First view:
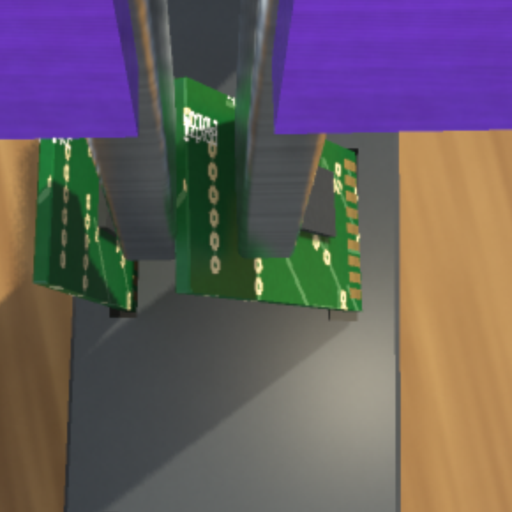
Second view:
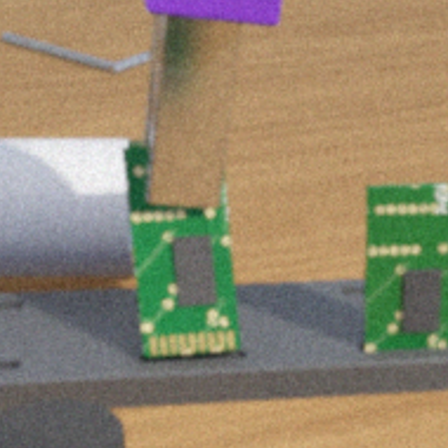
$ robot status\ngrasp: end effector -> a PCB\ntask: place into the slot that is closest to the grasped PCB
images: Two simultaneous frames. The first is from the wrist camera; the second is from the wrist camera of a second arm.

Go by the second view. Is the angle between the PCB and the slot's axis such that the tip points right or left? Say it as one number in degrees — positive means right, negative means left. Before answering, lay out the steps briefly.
Tip at (193, 353)
20 mm back along its center line: (183, 256)
If it were straight, that would be at (187, 264)
The difference has a component of 3.8 px left
At about 4.94 px/mm, that's 3.8 / 4.94 = 0.8 mm
Its top leans asin(0.8 / 20) = 2° that way, so its tip points right
Answer: 2
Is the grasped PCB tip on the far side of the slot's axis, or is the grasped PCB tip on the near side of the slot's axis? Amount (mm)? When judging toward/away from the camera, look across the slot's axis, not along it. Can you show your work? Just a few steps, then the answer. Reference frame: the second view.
Tip at (193, 353), slot at (192, 355)
Gap along the axis ≈ 1.3 mm
Pushed straight in, it lands at (193, 358)
Its miss has a component of 2.9 px to the near side
Scale that way ≈ 2.2 px/mm
Offset = 2.9 / 2.2 = 1.3 mm
Answer: Near side, 1.3 mm
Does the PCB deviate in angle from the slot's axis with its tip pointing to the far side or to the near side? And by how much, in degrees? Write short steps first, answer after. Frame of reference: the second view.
If it were straight, the PCB would be seen about 63° from end-on
It's seen about 84° from end-on
Its top leans 84 - 63 = 21° to the far side, so its tip points to the near side
Answer: Near side, 21 degrees
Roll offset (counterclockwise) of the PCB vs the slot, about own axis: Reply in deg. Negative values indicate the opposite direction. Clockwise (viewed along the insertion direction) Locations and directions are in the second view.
3
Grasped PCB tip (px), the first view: (353, 231)
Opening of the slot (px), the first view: (343, 233)
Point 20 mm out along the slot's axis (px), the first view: (339, 207)
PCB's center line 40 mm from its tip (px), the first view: (192, 187)
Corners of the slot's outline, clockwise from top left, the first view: (329, 148), (357, 148), (357, 321), (328, 320)
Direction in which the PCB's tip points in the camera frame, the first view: [0.49, 0.12, 0.86]
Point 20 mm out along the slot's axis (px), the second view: (187, 268)
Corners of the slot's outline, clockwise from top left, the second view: (139, 354), (244, 349), (246, 357), (140, 362)
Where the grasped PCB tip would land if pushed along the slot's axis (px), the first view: (353, 233)
